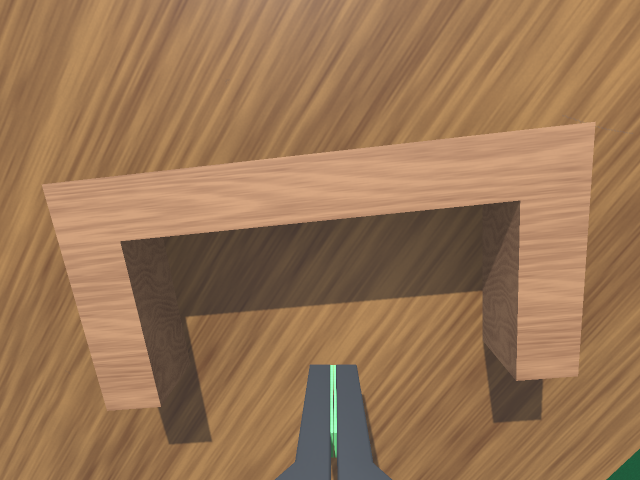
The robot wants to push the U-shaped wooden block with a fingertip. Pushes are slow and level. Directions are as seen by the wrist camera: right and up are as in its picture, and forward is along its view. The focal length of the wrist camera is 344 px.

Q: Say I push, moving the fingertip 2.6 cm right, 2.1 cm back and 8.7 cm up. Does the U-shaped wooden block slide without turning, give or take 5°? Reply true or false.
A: false

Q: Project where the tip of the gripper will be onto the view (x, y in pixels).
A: (425, 110)

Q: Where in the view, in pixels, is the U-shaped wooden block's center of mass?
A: (317, 235)

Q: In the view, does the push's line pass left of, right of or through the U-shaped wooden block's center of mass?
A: Right of it
